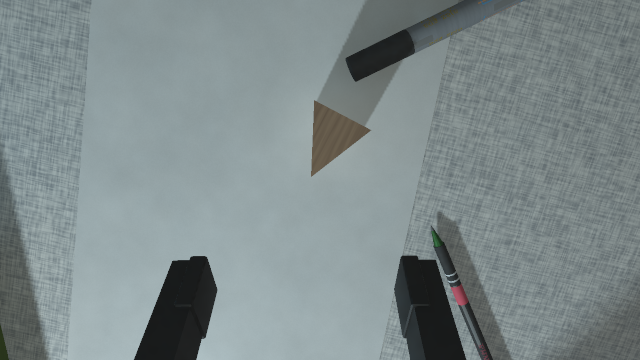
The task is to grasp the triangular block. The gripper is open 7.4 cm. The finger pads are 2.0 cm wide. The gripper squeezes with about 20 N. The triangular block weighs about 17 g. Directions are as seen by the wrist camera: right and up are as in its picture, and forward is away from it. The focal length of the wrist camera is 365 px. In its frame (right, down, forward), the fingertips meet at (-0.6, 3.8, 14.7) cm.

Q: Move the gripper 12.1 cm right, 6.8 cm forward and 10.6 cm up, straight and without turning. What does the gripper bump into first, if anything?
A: Nothing

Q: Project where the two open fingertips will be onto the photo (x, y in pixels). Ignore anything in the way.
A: (451, 64) and (578, 63)

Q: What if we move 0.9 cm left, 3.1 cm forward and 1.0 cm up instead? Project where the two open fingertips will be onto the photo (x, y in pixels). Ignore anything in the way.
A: (211, 236) and (364, 236)

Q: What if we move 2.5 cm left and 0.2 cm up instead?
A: (151, 268) and (335, 267)

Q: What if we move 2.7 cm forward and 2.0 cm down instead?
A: (229, 301) and (384, 301)
